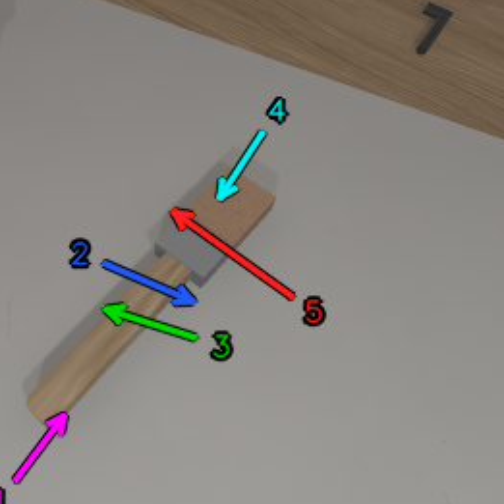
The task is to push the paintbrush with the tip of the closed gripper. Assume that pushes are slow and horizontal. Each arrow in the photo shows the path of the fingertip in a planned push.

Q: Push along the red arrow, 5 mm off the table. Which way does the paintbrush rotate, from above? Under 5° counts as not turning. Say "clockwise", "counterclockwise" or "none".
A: counterclockwise

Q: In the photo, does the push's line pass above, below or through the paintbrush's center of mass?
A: Above it

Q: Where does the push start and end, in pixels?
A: From (291, 296) to (174, 212)
